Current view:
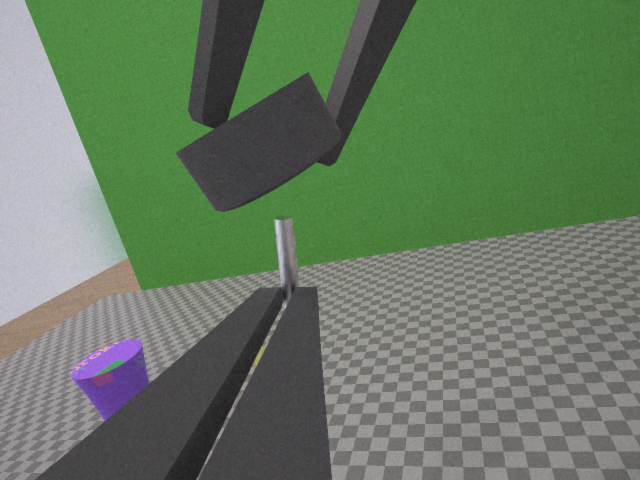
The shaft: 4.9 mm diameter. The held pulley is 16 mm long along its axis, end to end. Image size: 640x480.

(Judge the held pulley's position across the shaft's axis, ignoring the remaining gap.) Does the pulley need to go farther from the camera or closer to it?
Farther from the camera, by 3 mm.
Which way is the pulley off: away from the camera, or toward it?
toward
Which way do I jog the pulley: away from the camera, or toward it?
away
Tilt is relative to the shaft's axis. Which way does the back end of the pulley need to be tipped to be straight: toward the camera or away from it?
The back end needs to be tipped away from the camera.
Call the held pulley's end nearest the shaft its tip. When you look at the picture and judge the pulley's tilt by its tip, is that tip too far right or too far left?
The tip is too far right.
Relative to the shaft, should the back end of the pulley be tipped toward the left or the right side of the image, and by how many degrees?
Toward the right side, 26 degrees
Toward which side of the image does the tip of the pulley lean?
Right
